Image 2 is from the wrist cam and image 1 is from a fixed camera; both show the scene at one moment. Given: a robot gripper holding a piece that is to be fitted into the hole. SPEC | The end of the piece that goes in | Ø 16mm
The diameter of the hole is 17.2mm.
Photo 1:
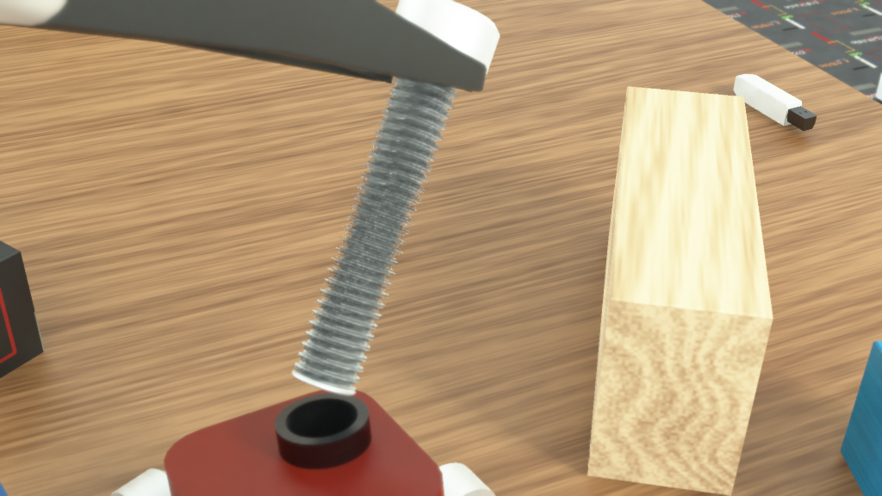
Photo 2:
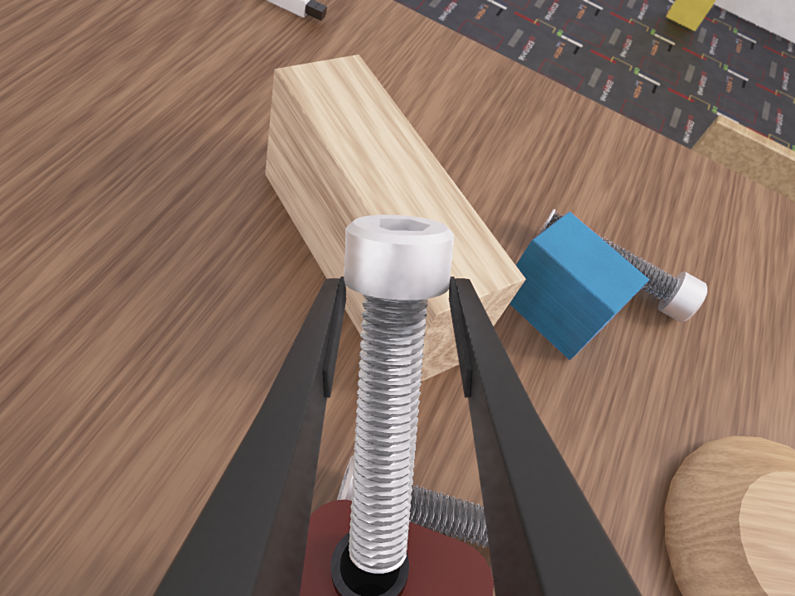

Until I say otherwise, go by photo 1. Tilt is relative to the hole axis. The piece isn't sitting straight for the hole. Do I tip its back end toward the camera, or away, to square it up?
Toward
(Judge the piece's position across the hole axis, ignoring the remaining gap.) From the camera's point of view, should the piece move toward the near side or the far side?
Toward the far side.
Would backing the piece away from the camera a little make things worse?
No
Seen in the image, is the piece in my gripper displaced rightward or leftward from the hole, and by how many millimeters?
Rightward, 1.3 mm
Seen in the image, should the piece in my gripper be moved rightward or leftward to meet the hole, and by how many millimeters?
Leftward, 1.3 mm
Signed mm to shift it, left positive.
1.3 mm
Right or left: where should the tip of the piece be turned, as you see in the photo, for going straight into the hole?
right
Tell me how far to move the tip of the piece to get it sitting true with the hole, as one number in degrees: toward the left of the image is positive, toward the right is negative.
-27.1°
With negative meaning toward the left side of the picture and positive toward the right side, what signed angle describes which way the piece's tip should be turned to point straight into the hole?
+27.1°
